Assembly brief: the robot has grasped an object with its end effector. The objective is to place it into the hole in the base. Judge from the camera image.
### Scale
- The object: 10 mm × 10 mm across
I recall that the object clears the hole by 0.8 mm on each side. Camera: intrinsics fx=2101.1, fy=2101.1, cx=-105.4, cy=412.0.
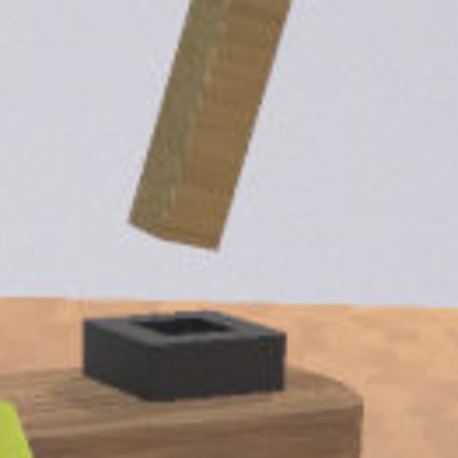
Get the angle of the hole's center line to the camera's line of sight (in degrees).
80°
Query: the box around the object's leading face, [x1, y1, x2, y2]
[125, 222, 219, 251]
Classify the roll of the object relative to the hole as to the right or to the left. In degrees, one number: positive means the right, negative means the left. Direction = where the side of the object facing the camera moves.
1
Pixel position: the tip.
(172, 237)
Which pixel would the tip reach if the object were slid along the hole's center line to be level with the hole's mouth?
(169, 323)
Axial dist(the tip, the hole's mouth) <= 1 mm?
No
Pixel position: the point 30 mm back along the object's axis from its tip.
(233, 26)
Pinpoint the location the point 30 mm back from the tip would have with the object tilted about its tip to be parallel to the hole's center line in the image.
(178, 18)
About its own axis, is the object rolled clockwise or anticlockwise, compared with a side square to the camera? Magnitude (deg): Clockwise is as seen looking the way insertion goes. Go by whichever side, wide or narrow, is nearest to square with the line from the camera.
Anticlockwise, 32°
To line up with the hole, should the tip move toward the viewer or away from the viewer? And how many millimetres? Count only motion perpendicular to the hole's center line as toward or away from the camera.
Unclear from this view: somewhere between 10 mm toward and 2 mm away. I'd look again from closer, or from another side.
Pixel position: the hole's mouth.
(183, 326)
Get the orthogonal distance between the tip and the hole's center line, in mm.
3 mm
